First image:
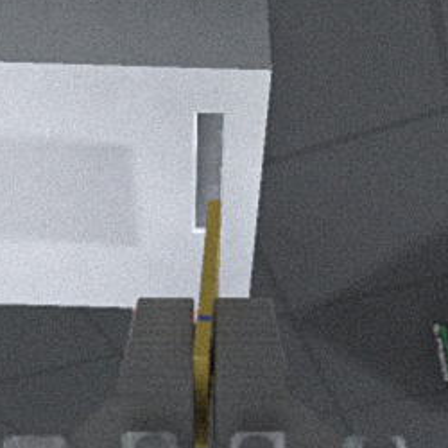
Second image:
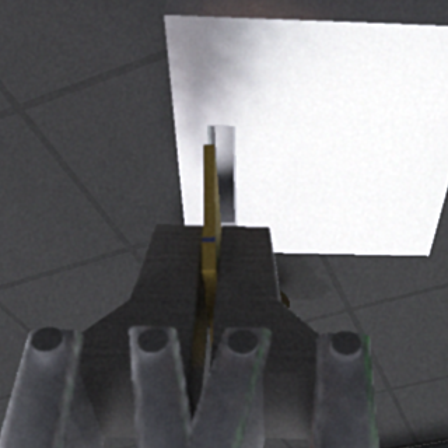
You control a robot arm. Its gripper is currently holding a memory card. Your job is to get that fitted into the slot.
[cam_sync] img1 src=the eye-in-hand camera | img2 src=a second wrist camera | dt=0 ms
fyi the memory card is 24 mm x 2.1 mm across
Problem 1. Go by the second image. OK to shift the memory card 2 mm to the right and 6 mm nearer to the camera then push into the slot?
No. That move goes the wrong way. Swing the memory card's tail end 3° to the left, pivoting on its leading end. Move the memory card 2 mm to the right and 6 mm further from the camera. Then push it straight in.
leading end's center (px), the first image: [214, 250]
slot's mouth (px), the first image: [208, 177]
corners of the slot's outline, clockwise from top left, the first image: [197, 114], [224, 115], [218, 231], [194, 230]
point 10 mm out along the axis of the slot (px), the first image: [207, 216]
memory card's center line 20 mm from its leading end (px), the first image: [206, 342]
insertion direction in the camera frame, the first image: [0.02, -0.76, 0.65]
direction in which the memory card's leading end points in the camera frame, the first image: [0.07, -0.76, 0.65]
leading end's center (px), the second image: [213, 193]
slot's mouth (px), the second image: [223, 179]
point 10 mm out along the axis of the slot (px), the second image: [221, 211]
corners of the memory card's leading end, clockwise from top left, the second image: [203, 143], [214, 143], [222, 236], [212, 236]
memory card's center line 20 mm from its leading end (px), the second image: [213, 267]
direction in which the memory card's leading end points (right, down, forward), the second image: [-0.08, -0.79, 0.61]
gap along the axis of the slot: 12 mm
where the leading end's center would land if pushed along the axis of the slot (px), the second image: [216, 155]
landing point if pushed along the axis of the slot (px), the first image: [214, 204]
